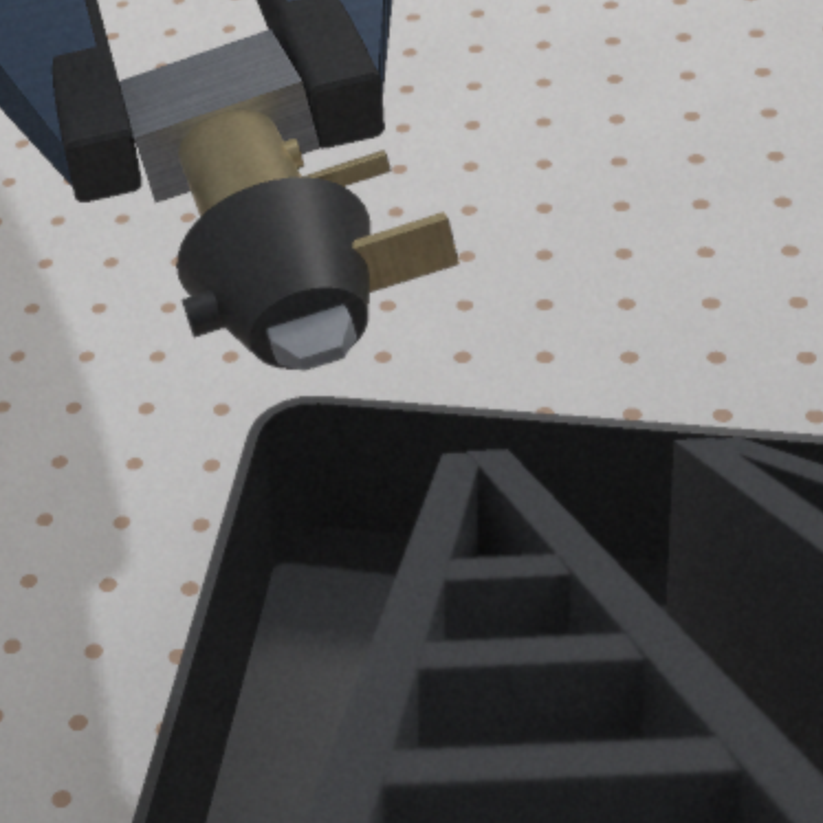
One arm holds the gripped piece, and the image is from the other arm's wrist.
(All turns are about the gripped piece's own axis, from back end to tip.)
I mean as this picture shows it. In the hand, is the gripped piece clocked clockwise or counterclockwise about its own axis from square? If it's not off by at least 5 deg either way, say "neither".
counterclockwise
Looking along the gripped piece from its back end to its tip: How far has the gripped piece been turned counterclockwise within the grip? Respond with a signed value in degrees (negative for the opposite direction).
-6.3
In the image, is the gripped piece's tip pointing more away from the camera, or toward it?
toward
